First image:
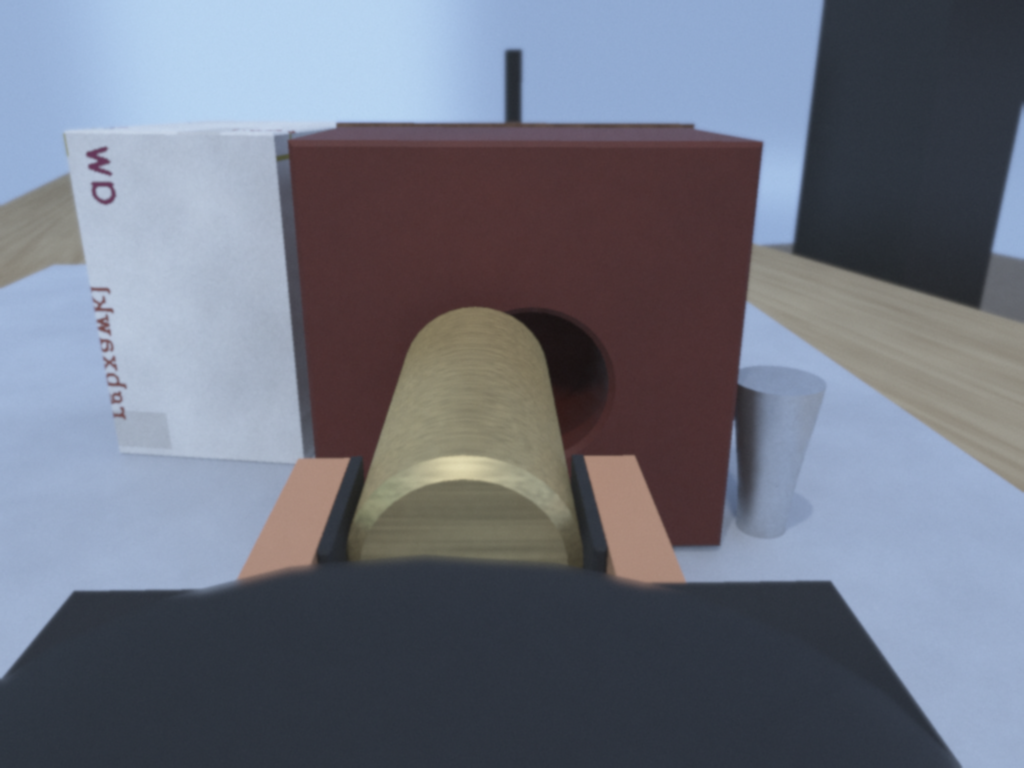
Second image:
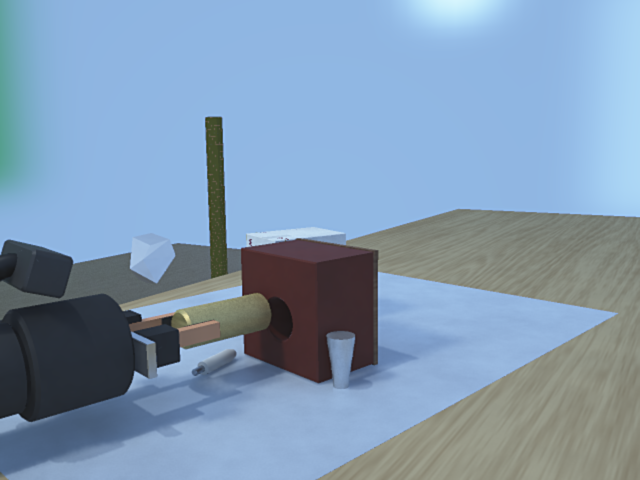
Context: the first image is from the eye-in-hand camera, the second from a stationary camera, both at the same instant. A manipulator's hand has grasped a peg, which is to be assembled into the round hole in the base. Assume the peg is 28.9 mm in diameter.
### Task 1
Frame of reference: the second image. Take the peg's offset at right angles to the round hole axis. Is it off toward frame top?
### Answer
Yes
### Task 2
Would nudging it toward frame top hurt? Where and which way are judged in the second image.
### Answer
Yes
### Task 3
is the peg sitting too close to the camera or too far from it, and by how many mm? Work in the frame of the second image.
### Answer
too far from the camera, 9 mm
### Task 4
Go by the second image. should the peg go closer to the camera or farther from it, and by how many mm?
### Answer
closer to the camera, 9 mm
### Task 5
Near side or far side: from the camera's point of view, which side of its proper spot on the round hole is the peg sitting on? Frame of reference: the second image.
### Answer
Far side
